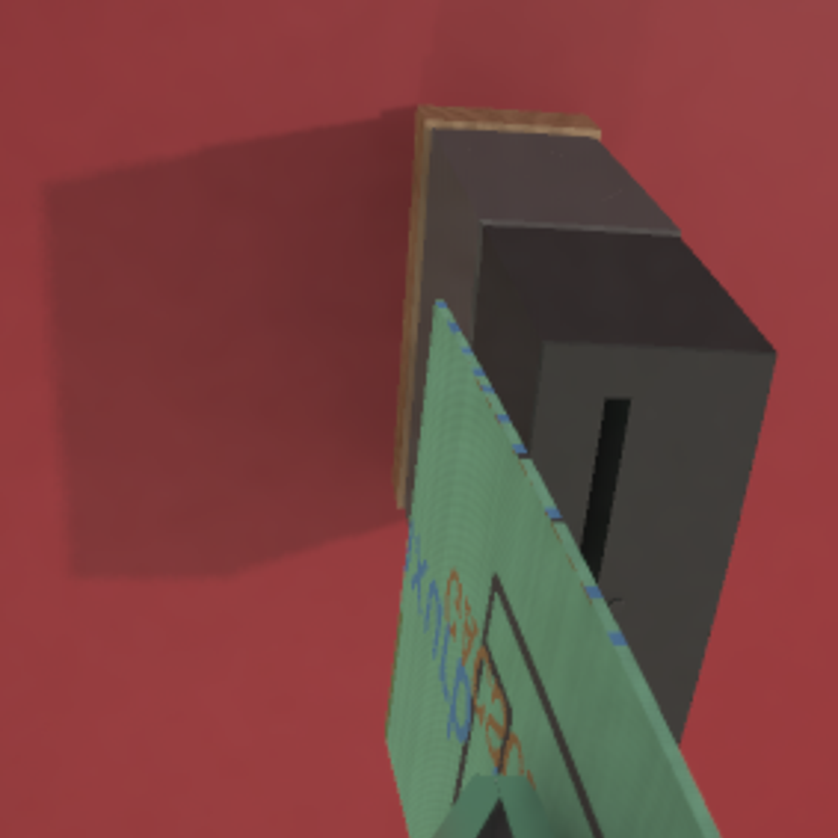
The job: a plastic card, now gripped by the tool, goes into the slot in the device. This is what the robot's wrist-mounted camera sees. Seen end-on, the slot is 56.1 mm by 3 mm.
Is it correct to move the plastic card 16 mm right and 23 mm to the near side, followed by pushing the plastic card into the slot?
No. That move goes the wrong way. Tilt the plastic card's tail end 4.3° left, pivoting on its leading end. Move the plastic card 16 mm right and 23 mm to the far side. Then push it straight in.
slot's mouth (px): (581, 605)
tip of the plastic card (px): (411, 539)
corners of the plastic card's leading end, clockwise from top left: (433, 313), (442, 313), (392, 723), (385, 723)
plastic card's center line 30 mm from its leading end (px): (475, 728)
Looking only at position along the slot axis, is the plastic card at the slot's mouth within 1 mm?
no
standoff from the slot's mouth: 10 mm
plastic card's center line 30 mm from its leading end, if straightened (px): (447, 729)
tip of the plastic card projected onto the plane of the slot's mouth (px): (401, 489)
